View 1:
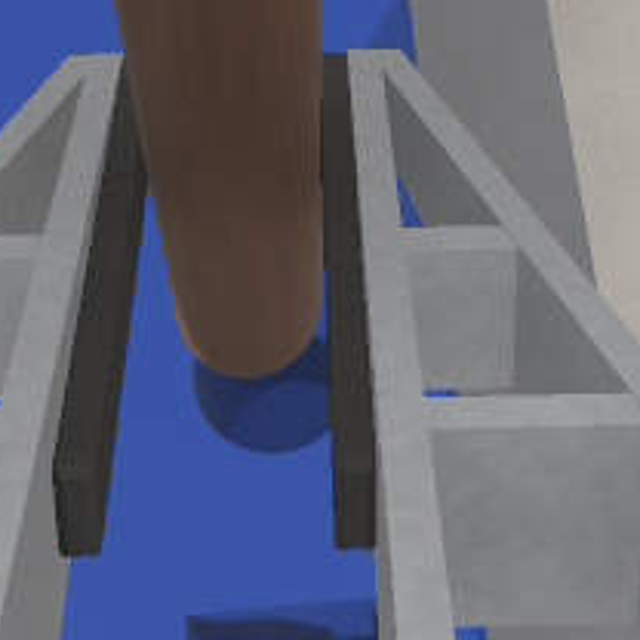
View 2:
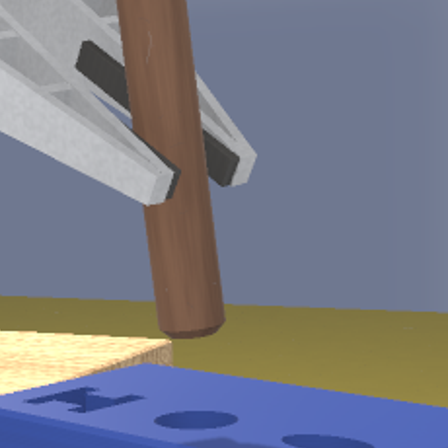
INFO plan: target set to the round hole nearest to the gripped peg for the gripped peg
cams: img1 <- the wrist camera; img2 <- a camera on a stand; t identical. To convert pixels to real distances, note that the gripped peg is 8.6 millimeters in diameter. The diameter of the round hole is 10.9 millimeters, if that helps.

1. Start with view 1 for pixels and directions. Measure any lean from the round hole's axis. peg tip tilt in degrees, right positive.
-3

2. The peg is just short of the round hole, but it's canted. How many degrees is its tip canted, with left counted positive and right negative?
+3°

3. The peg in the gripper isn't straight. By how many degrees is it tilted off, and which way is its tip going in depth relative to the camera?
4°, tip away from the camera

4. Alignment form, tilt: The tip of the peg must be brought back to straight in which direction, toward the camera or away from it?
The tip must be brought back 4° toward the camera.

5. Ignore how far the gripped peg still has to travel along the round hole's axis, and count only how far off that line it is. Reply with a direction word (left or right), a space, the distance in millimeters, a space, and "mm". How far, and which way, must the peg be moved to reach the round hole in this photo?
right 1 mm

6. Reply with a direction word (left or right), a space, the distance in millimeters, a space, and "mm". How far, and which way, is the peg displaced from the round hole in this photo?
left 1 mm

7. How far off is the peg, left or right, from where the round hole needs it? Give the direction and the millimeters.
1 mm left
